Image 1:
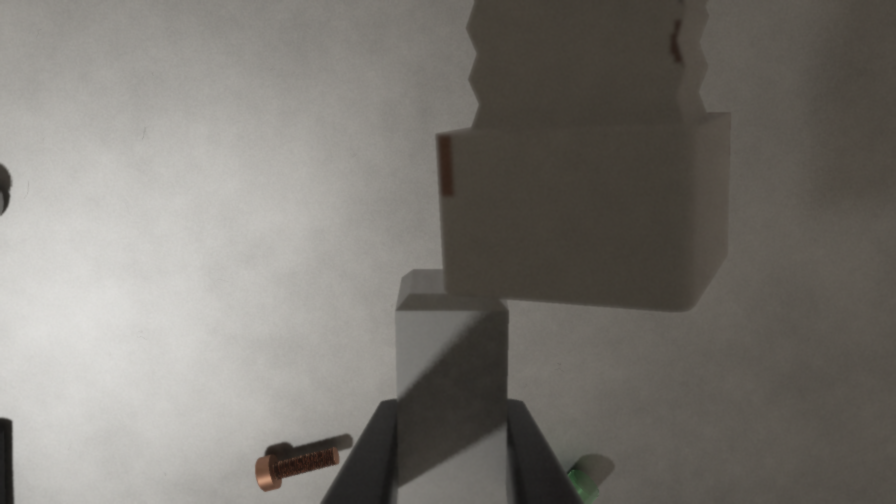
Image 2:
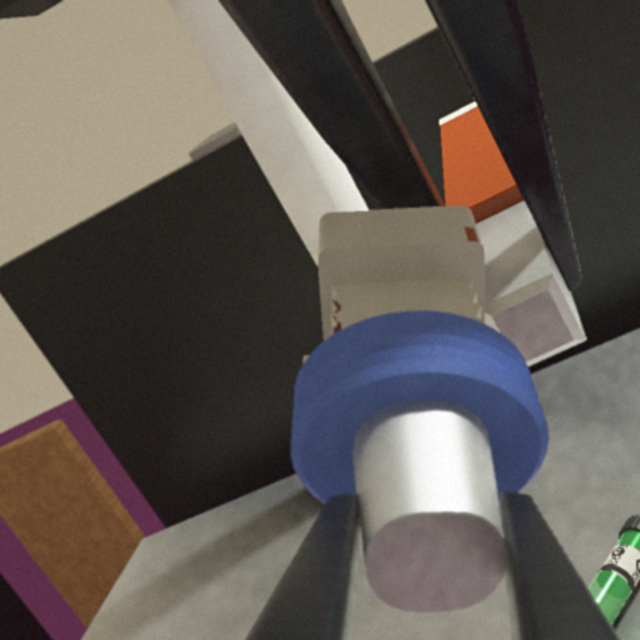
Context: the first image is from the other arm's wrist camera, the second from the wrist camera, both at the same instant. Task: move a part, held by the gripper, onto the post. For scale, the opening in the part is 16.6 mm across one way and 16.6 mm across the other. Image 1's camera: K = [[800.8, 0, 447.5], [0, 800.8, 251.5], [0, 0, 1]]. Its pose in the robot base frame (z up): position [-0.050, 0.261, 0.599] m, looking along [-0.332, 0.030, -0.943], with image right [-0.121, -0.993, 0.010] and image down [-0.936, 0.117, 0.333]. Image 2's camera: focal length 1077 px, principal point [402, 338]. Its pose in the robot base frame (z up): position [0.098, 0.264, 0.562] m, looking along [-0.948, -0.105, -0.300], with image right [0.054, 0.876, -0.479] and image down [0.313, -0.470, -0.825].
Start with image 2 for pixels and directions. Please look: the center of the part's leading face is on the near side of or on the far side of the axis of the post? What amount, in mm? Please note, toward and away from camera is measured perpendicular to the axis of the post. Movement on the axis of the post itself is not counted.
16 mm to the near side
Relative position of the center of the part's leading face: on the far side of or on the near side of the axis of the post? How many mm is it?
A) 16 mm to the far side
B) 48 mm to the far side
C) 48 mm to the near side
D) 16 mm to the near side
D
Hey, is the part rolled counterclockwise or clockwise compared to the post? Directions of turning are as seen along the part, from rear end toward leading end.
Clockwise
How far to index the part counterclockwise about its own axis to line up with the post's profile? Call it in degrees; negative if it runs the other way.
26
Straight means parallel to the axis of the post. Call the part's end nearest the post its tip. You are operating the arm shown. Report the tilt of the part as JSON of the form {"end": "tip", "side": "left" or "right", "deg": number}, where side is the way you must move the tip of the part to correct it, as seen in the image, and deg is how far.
{"end": "tip", "side": "right", "deg": 4}
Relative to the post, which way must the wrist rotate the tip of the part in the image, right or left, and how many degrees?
Right, 4 degrees
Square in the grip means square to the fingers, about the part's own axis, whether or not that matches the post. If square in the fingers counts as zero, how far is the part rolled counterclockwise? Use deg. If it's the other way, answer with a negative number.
1
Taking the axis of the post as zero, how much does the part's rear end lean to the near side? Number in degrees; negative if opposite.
-2
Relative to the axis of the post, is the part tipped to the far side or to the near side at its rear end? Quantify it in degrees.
2 degrees to the far side
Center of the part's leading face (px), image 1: [592, 273]
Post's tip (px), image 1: [451, 280]
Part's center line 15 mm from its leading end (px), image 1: [590, 139]
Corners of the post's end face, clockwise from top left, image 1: [413, 268], [490, 268], [494, 293], [409, 293]
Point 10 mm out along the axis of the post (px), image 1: [451, 212]
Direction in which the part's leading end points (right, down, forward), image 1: [0.05, 0.98, 0.21]
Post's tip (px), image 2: [532, 328]
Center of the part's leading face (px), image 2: [398, 278]
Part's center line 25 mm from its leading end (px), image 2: [406, 343]
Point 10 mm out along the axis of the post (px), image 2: [538, 351]
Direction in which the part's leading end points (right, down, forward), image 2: [-0.06, -0.45, 0.89]
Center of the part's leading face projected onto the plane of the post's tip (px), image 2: [399, 261]
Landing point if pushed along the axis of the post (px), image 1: [589, 340]
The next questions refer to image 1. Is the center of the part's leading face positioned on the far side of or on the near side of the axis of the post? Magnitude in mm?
22 mm to the near side
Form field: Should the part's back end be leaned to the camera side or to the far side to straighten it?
The back end should be leaned 3° to the camera side.
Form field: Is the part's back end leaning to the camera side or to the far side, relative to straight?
The back end leans 3° to the far side.
